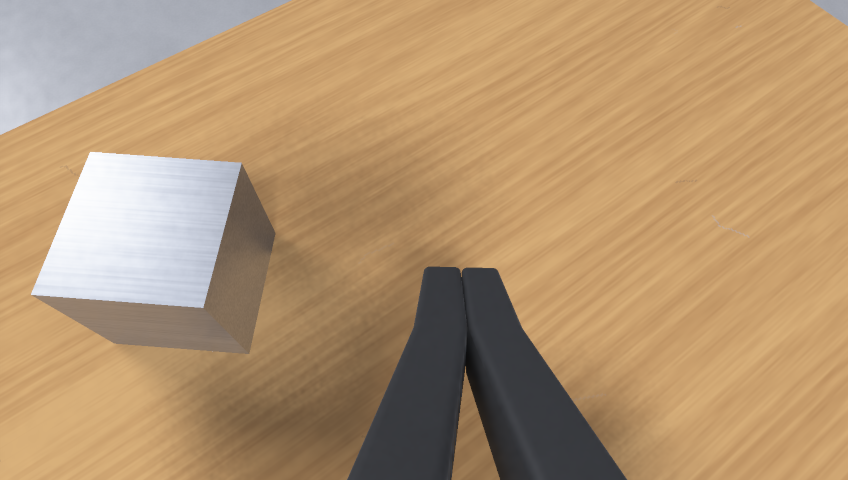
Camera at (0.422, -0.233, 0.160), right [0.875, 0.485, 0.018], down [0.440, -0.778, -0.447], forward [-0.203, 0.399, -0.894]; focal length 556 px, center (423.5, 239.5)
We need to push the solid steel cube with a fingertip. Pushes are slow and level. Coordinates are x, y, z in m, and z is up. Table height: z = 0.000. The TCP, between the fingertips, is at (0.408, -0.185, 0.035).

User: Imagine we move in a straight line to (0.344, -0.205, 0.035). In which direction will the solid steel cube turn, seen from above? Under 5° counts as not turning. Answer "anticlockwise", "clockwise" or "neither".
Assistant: neither
